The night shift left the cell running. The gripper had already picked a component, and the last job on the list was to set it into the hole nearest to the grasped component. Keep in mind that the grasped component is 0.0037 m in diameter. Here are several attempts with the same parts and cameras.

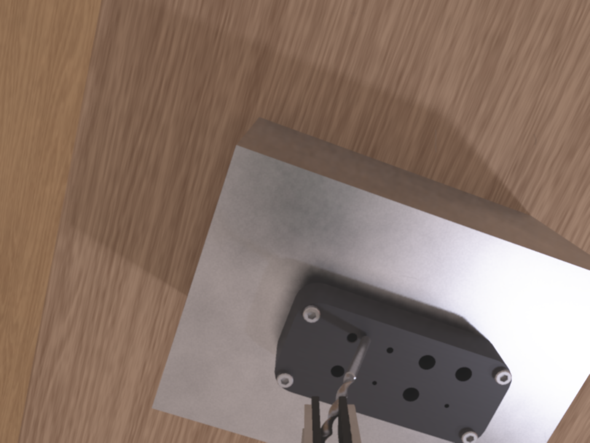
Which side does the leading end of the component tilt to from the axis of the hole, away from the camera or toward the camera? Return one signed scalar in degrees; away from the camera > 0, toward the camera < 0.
5.6
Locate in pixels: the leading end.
(366, 339)
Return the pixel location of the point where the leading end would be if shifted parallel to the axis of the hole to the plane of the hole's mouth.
(365, 338)

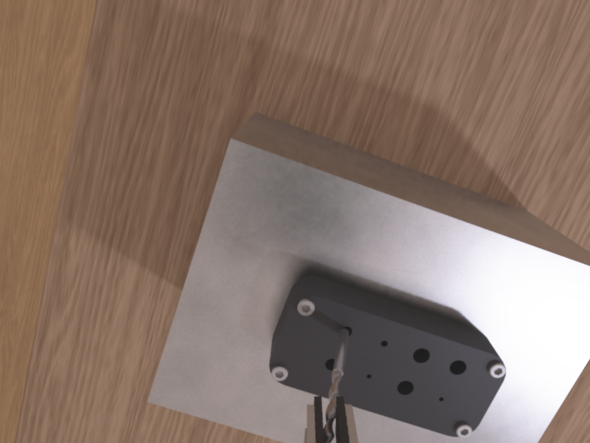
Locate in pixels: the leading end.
(344, 332)
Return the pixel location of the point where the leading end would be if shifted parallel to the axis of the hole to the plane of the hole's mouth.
(344, 331)

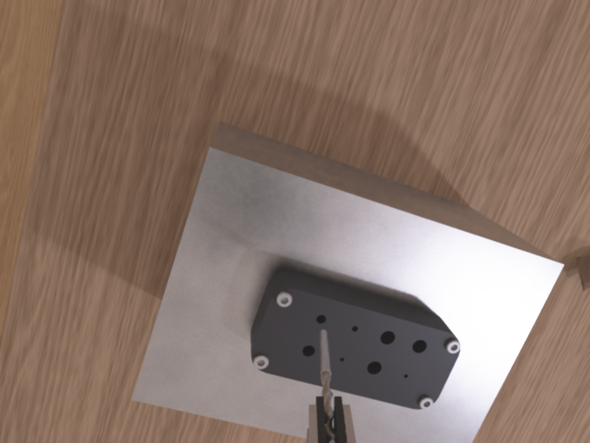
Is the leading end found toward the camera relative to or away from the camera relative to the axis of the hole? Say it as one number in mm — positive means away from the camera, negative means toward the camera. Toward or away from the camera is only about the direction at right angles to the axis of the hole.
-5
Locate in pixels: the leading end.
(323, 333)
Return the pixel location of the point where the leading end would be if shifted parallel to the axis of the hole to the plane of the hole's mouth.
(316, 310)

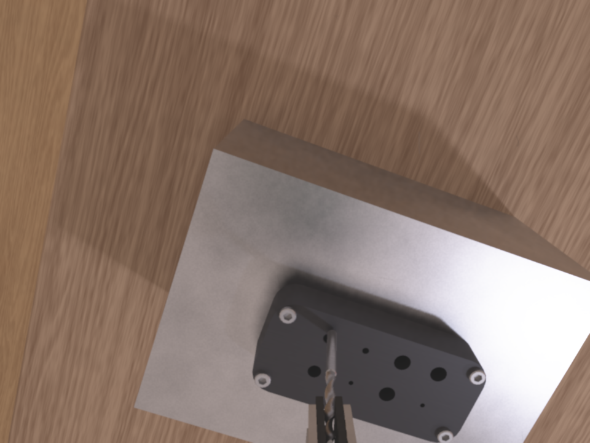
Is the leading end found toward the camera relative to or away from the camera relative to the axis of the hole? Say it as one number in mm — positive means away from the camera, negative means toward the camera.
-3
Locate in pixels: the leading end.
(332, 333)
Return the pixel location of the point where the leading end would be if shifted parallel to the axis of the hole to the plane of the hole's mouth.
(331, 331)

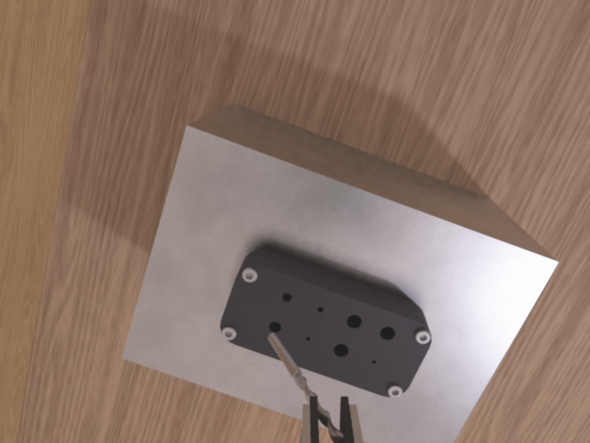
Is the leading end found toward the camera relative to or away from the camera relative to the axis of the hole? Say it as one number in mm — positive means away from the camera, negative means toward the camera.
2
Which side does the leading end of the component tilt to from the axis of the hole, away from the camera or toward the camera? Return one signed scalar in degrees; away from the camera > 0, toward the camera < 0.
5.6
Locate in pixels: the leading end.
(272, 336)
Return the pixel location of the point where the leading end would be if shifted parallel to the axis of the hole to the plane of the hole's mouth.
(280, 300)

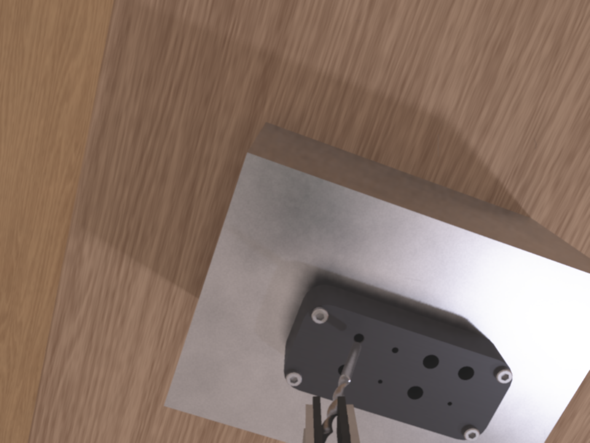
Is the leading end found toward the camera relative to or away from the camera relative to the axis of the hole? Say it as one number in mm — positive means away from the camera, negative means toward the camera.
-1
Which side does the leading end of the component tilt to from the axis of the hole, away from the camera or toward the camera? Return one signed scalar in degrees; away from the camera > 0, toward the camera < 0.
8.9
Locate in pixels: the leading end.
(356, 345)
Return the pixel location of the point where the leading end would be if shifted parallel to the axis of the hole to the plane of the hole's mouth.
(355, 336)

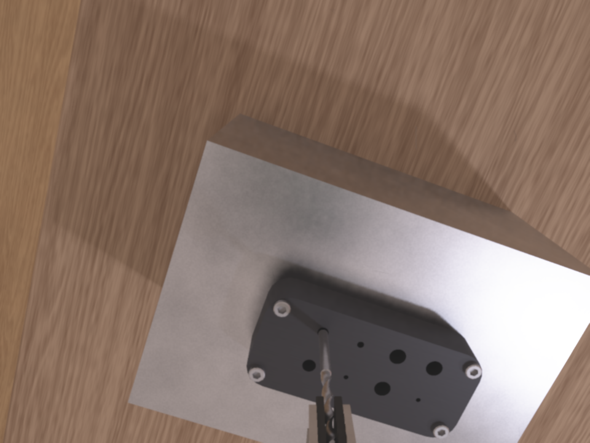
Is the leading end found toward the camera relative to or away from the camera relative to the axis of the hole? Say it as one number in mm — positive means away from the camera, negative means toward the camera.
0
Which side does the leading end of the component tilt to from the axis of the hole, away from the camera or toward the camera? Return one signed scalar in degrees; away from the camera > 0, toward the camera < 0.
0.0
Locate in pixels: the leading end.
(323, 333)
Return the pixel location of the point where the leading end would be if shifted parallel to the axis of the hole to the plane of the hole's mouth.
(322, 332)

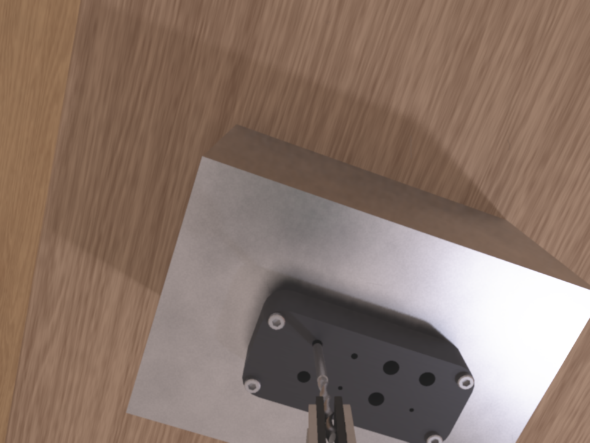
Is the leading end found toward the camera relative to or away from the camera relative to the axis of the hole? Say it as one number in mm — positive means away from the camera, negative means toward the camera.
0
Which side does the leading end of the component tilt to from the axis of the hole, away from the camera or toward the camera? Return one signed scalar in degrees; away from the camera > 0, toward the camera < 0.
7.5
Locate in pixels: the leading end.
(317, 347)
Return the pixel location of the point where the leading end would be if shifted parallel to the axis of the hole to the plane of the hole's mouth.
(317, 344)
